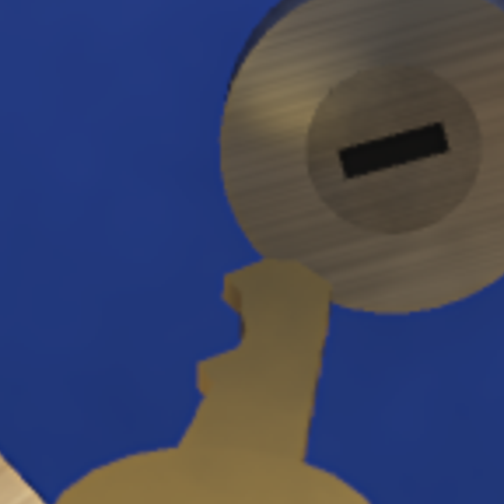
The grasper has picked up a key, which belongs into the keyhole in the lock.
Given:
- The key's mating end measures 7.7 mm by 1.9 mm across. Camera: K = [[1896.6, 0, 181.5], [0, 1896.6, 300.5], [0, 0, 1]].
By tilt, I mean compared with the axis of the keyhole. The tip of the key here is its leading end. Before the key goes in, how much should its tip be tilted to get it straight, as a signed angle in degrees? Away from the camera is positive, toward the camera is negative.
+8°
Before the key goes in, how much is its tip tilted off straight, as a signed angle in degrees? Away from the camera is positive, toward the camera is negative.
-8°
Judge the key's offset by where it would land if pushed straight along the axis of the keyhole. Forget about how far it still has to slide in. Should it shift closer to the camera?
Yes
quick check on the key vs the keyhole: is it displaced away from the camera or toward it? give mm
away from the camera, 4 mm
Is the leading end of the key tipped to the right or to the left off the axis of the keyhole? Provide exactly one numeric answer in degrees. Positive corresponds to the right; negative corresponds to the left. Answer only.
5
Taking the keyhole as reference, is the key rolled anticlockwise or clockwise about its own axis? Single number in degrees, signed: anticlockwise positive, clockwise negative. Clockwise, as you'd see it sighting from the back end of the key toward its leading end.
-19
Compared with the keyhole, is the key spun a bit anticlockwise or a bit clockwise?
clockwise
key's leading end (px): [280, 271]
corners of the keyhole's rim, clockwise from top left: [337, 149], [442, 120], [450, 151], [345, 179]
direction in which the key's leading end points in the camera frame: [0.15, -0.48, 0.86]
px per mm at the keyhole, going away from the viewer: 12.3
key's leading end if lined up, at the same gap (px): [401, 221]
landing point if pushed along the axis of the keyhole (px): [285, 196]
